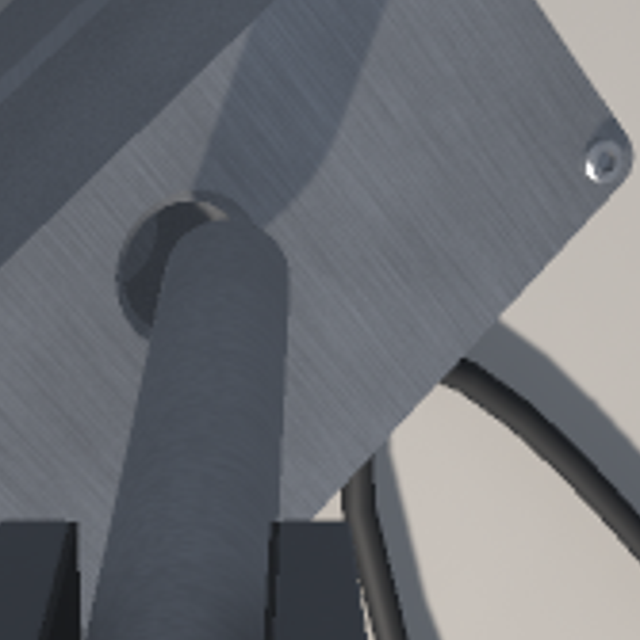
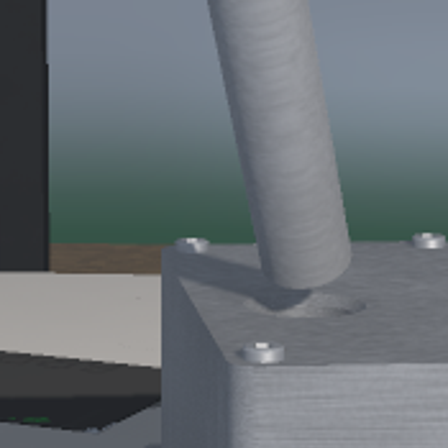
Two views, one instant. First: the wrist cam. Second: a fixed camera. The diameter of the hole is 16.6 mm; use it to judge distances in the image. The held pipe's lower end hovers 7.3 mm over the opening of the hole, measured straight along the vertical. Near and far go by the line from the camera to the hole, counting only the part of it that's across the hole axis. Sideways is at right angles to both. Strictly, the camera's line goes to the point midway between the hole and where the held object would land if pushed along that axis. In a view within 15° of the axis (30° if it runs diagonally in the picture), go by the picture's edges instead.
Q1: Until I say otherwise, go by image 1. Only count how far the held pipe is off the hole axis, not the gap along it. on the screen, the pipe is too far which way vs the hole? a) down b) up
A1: b

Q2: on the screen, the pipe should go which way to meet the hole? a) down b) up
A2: a

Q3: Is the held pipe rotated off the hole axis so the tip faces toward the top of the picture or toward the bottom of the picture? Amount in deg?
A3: 19.2 degrees up

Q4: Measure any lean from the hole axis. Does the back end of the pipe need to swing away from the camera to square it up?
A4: Yes

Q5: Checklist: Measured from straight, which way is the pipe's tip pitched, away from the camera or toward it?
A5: The tip is pitched 24.5° away from the camera.

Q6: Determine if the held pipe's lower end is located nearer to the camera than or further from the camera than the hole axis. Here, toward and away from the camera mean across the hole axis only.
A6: Further

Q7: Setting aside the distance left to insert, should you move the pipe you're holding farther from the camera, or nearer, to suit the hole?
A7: Nearer
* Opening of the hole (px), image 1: (191, 270)
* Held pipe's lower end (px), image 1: (227, 278)
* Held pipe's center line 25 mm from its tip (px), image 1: (217, 357)
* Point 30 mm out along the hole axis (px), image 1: (315, 325)
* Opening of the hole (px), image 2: (304, 304)
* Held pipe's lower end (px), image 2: (306, 259)
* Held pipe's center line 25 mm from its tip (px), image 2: (283, 136)
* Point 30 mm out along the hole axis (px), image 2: (306, 120)
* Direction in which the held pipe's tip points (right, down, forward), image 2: [0.21, 0.78, 0.59]
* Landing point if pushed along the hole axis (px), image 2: (305, 303)
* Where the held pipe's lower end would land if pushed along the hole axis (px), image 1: (199, 266)
